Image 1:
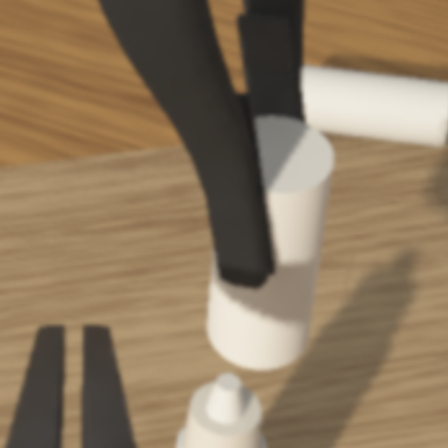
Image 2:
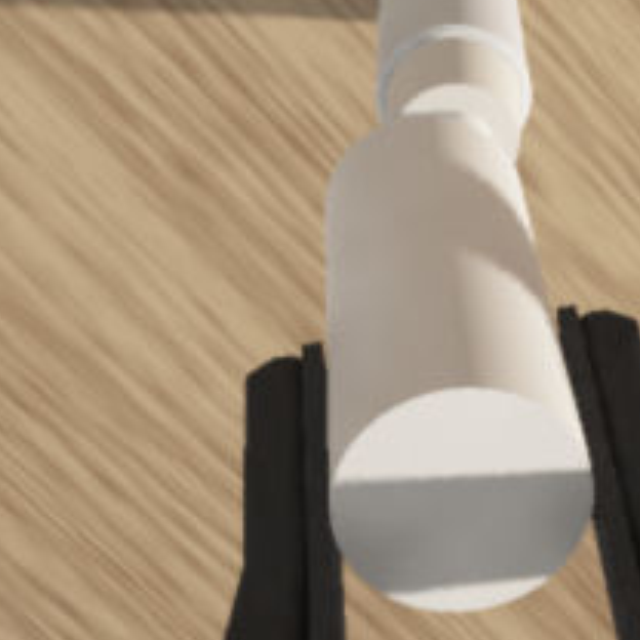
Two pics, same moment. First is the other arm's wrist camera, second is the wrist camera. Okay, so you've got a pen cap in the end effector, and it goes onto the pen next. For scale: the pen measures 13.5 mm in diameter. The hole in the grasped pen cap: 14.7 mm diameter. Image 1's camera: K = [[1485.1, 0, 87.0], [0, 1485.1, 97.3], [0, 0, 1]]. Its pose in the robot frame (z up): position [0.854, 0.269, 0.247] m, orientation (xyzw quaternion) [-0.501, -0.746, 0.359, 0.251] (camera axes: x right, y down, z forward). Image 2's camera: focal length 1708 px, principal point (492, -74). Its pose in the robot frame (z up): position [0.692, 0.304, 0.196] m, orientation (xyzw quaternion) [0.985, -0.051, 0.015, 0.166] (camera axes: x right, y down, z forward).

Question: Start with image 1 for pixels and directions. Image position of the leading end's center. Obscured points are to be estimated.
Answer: (258, 330)

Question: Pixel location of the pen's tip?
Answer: (228, 382)

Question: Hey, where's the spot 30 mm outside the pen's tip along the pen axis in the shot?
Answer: (242, 253)

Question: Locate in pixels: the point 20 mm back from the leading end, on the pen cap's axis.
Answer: (266, 246)

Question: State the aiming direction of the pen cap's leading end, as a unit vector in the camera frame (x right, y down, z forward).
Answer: [0.01, 0.76, 0.65]

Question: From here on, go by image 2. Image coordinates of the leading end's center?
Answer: (423, 203)

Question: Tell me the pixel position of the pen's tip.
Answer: (458, 174)

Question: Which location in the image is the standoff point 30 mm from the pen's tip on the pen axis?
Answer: (469, 358)

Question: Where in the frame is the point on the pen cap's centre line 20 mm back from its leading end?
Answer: (440, 331)

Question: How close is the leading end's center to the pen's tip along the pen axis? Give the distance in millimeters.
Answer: 11 mm

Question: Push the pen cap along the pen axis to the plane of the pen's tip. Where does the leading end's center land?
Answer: (422, 144)

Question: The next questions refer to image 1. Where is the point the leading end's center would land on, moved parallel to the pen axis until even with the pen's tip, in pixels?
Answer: (252, 376)

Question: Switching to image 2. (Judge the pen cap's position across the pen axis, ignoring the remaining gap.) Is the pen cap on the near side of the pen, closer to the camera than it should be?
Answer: Yes

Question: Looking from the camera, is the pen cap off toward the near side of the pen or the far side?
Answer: Near side

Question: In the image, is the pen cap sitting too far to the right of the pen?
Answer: No

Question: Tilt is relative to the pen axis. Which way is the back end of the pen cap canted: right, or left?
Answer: It's canted right.

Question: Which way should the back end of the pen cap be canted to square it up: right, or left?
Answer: It should be canted left.

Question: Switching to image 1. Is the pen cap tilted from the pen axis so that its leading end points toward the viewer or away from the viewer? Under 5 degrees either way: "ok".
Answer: ok

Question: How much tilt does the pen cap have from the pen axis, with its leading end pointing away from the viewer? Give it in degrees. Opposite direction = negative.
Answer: +3
